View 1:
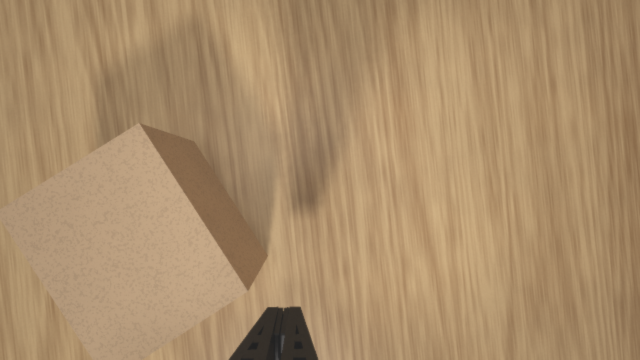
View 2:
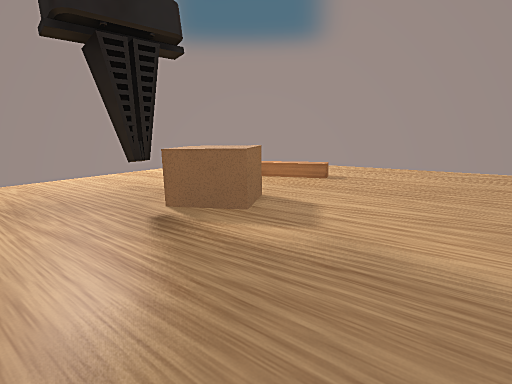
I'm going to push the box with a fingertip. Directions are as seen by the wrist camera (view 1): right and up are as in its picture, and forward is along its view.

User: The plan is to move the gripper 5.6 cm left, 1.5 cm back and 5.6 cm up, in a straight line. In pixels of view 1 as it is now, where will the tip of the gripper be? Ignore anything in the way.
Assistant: (102, 169)

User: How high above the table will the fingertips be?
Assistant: 4.9 cm

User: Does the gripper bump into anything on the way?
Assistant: Yes.

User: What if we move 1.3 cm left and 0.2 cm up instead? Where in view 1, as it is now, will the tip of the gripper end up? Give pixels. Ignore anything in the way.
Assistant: (249, 316)

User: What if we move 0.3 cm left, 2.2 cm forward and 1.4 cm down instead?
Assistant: (284, 328)
